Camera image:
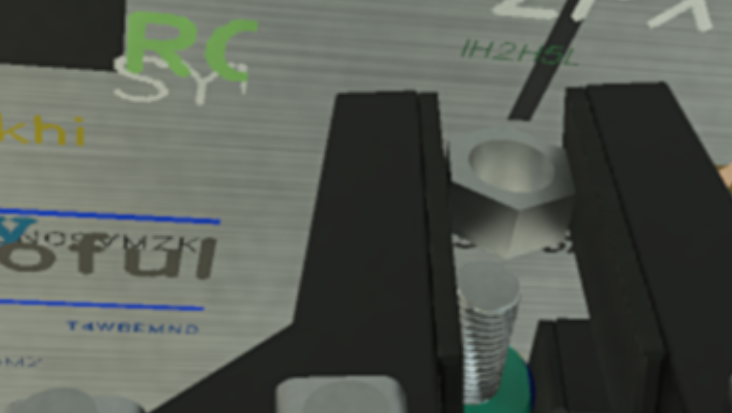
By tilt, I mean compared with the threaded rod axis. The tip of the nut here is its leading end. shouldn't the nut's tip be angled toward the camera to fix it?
no

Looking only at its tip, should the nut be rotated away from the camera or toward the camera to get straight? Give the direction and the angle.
Away from the camera, 8°

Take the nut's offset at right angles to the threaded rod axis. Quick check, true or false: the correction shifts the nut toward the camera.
False

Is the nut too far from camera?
No

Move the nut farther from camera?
Yes
